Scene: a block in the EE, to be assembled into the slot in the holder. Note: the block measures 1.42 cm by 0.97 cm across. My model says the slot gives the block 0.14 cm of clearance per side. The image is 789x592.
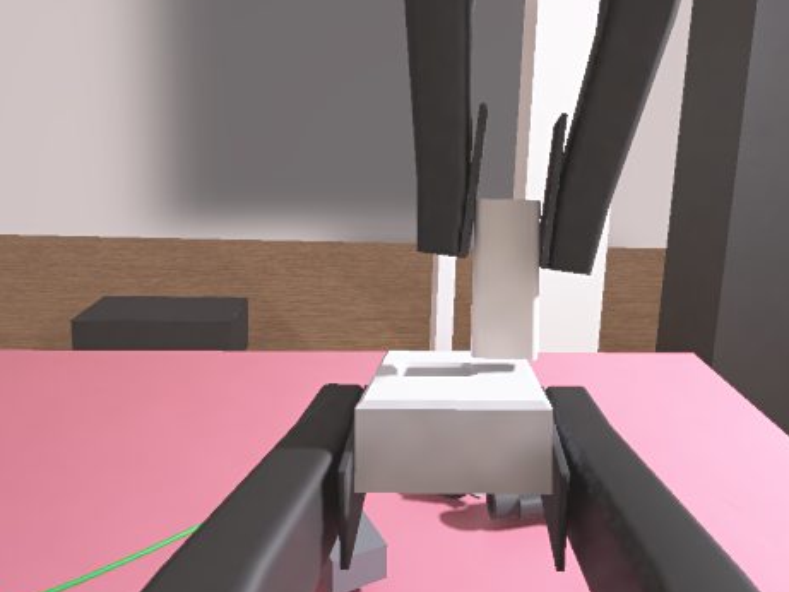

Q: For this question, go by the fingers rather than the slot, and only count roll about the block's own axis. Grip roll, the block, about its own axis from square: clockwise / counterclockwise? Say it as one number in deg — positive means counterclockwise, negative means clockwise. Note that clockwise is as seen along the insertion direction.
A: 3

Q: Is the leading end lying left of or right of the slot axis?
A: right

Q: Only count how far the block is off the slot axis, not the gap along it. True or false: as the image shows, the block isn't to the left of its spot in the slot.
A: True

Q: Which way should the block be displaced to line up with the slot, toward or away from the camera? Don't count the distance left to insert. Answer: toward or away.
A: toward

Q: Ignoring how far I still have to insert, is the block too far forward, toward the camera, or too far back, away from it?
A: It's too far back.

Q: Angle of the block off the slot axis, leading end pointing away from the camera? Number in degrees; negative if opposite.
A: -4

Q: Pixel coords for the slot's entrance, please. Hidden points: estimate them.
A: (434, 368)

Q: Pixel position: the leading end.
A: (503, 356)

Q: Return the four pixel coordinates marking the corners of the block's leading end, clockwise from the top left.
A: (470, 352), (533, 354), (538, 360), (471, 358)

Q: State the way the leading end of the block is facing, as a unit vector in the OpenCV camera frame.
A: [-0.03, 1.00, -0.07]

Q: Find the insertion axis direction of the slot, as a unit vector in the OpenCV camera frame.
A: [-0.01, 1.00, -0.01]

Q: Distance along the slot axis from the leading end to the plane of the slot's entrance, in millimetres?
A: 2.3 mm

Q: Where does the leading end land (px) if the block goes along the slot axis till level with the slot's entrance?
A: (503, 366)

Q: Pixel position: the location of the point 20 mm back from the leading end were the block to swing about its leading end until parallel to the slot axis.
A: (504, 264)
